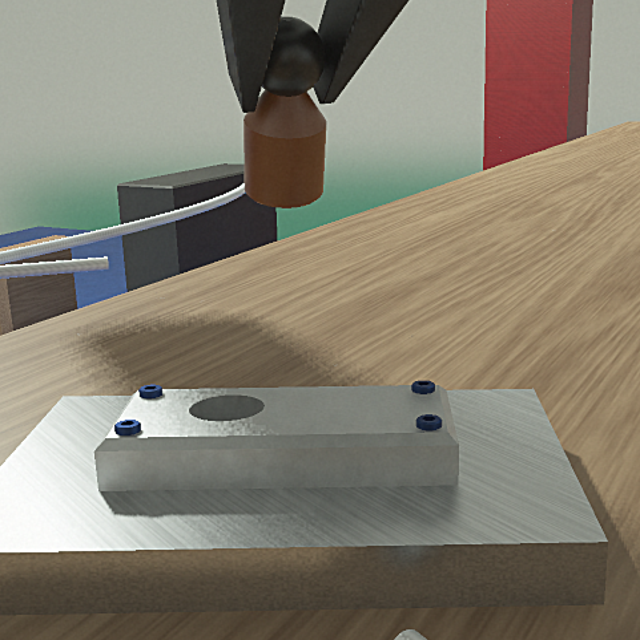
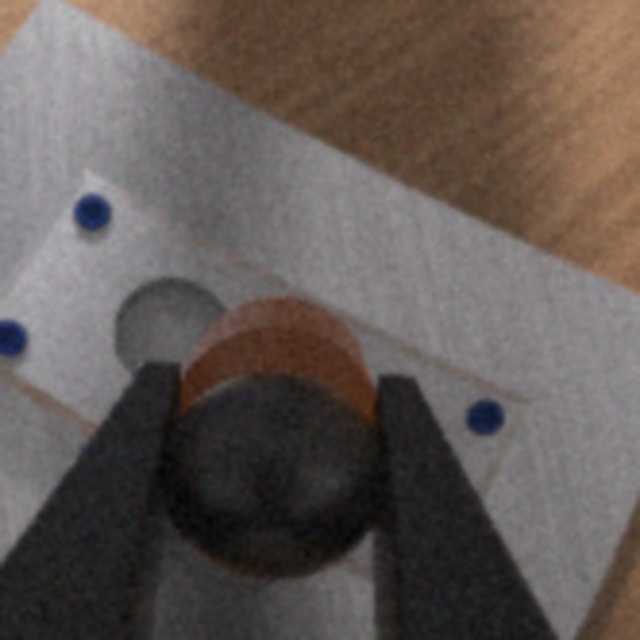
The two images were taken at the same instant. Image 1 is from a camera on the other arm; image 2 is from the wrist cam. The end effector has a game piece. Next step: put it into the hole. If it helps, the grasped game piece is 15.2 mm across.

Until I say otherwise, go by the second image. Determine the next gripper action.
Swing the game piece's tail end 4° right and 20° up in the image, pivoting on its leading end. Move the game piece 1.1 cm left and 1.0 cm up in the image. Then push it straight in.
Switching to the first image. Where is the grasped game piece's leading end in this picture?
(283, 190)
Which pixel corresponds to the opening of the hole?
(226, 407)
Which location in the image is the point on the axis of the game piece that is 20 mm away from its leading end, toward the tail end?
(286, 90)
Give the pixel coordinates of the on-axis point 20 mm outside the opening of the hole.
(220, 316)
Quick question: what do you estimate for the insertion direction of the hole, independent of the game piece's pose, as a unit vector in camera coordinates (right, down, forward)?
[0.01, 0.95, 0.30]
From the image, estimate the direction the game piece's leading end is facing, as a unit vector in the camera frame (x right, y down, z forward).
[-0.08, 0.79, 0.60]
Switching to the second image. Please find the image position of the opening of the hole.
(172, 334)
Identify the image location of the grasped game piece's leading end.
(278, 379)
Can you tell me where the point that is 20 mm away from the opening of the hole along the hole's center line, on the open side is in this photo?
(167, 309)
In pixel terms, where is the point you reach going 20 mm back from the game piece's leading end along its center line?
(274, 447)
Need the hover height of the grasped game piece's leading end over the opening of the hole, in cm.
4.6
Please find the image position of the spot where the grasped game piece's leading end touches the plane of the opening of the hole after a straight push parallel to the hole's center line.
(253, 412)
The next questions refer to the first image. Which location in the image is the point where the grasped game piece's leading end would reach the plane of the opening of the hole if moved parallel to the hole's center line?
(293, 413)
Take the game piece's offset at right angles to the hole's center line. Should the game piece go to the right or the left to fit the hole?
It should go to the left.
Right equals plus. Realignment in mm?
-14 mm
